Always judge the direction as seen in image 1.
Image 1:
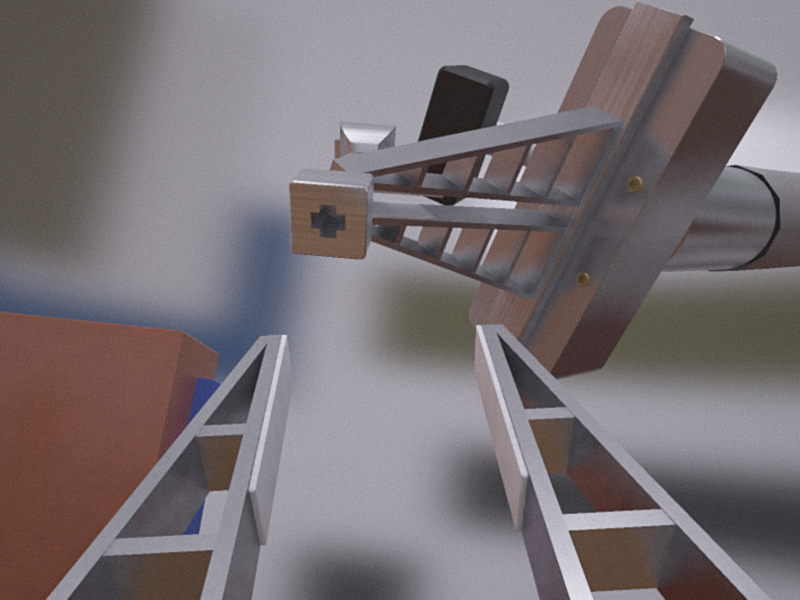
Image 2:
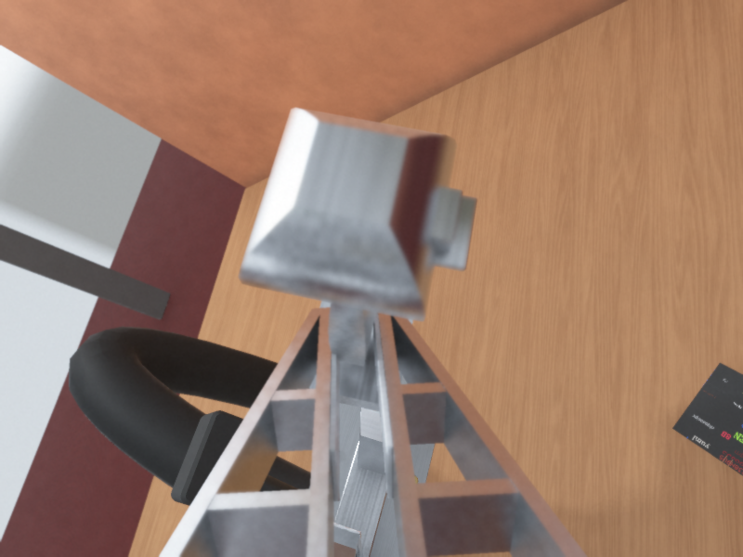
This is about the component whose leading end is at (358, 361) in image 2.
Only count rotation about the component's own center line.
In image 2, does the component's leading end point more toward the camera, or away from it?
away

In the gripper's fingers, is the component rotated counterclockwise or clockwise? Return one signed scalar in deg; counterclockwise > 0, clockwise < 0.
15
